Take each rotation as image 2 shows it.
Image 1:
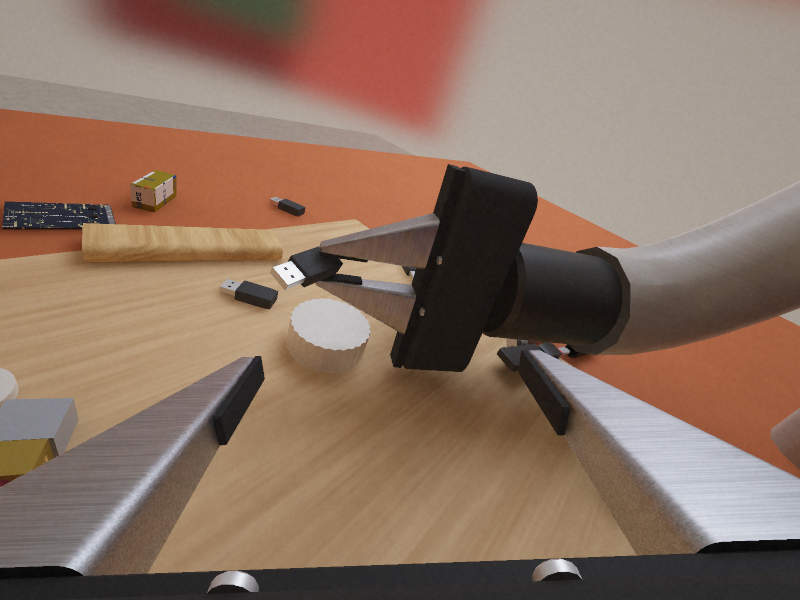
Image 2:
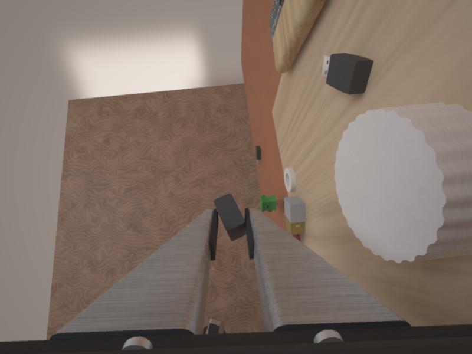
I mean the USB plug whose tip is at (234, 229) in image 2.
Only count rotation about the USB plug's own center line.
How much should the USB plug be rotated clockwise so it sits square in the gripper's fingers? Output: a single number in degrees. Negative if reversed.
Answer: 24
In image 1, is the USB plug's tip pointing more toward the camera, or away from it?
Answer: toward
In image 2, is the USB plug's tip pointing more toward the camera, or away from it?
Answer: away
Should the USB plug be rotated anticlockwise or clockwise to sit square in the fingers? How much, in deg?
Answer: clockwise, 24°
